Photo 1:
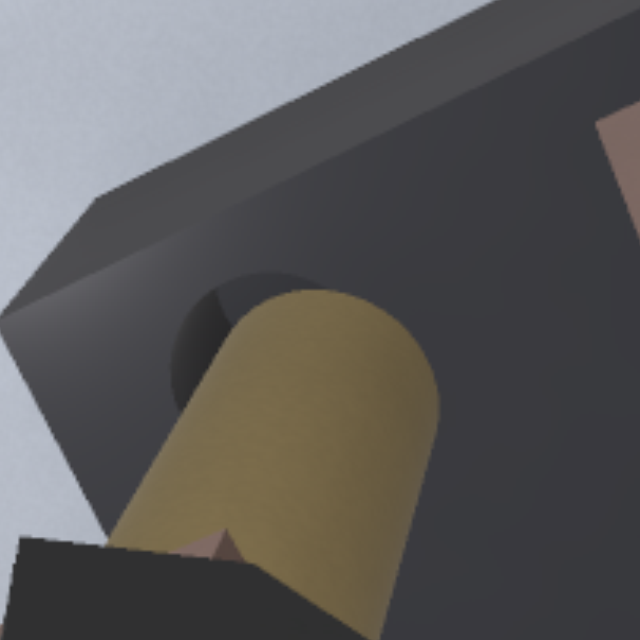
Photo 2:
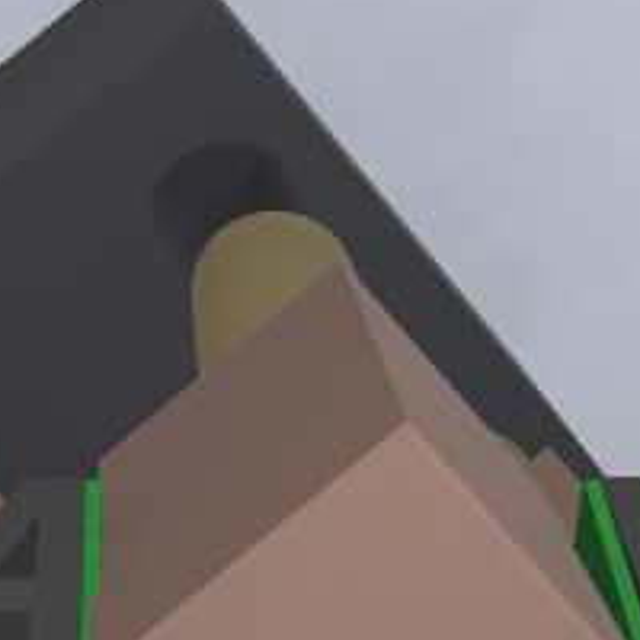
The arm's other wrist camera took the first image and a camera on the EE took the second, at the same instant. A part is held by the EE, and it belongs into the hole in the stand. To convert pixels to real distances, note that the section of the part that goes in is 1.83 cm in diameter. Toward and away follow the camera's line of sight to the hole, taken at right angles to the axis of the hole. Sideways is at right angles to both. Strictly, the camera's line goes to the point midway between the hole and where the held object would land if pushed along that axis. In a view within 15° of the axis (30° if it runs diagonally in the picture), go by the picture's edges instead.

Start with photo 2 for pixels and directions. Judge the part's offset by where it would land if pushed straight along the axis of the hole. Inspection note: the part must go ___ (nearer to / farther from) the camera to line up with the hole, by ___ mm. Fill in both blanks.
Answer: Nearer to, 5.7 mm

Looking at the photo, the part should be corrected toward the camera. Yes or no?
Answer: Yes

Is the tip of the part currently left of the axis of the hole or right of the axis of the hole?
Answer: Right

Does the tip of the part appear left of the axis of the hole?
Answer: No

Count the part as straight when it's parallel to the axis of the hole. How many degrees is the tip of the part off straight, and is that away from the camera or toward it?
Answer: 7°, away from the camera

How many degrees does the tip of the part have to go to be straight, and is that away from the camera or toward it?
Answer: 7°, toward the camera

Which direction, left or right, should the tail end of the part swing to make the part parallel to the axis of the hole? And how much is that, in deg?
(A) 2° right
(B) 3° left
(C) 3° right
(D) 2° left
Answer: C

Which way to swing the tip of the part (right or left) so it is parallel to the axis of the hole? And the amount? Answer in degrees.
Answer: Left, 3°
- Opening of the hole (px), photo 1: (274, 375)
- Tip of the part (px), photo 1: (324, 397)
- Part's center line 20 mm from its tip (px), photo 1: (274, 515)
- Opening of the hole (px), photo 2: (226, 217)
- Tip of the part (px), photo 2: (273, 291)
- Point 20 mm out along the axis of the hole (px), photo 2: (255, 277)
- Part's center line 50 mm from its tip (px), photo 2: (316, 455)
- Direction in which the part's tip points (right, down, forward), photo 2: [0.00, -0.15, 0.99]
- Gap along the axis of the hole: 12.1 mm
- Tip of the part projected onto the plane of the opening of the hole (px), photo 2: (255, 254)
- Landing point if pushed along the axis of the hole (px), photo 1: (334, 350)

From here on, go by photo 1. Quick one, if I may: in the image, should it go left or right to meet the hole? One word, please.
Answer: left

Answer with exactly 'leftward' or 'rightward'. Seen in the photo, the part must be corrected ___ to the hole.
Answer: leftward
